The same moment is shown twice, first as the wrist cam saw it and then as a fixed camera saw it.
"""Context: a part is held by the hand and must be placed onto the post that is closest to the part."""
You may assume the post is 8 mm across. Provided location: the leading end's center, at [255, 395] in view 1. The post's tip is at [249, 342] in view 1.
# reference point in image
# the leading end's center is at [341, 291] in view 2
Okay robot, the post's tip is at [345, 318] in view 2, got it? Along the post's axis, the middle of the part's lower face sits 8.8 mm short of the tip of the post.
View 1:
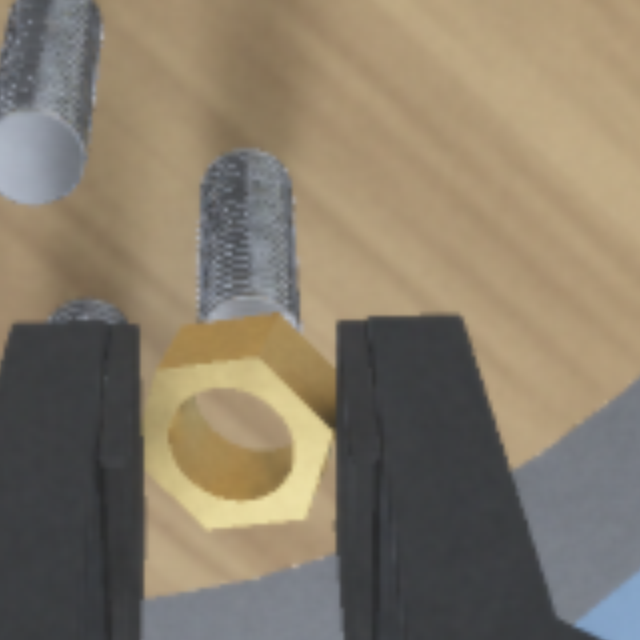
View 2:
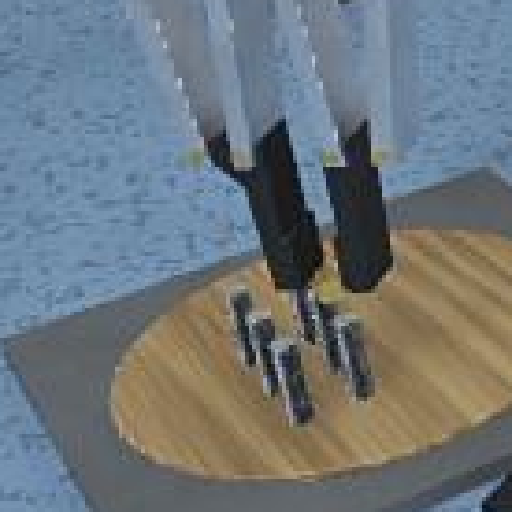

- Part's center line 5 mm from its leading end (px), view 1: [237, 431]
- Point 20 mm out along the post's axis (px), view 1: [253, 490]
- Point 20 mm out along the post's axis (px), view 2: [331, 259]
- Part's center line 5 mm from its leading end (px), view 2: [334, 277]
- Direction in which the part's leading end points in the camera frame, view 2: [0.37, 0.88, 0.29]
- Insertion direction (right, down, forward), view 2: [0.13, 0.91, 0.38]
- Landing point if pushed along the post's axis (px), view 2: [347, 317]
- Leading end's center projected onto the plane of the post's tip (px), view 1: [253, 335]
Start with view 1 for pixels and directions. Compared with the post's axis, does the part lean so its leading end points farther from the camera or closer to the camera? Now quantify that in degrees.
Farther, 1 deg
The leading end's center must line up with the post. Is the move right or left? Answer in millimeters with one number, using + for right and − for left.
-0.3
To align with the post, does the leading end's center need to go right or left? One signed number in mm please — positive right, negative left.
-0.3
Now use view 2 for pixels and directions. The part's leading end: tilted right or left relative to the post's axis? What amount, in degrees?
Right, 12 deg
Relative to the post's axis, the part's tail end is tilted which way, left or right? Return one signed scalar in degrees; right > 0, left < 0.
-12
